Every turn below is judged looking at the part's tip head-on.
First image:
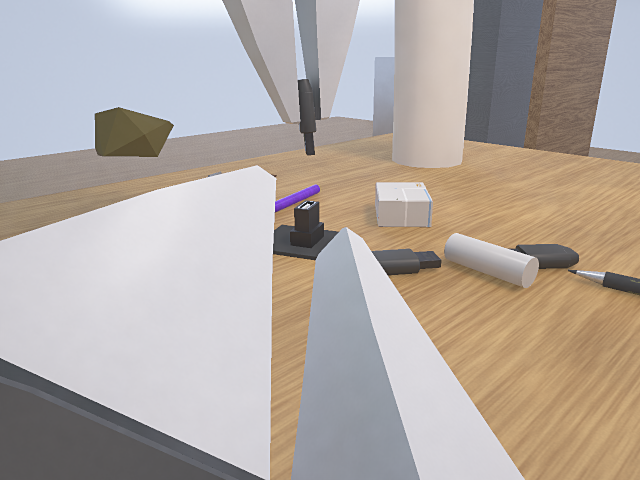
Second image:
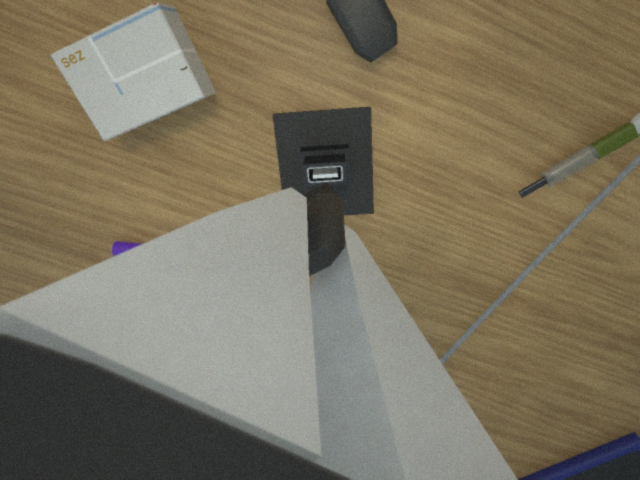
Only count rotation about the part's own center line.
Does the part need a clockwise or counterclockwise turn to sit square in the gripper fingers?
clockwise
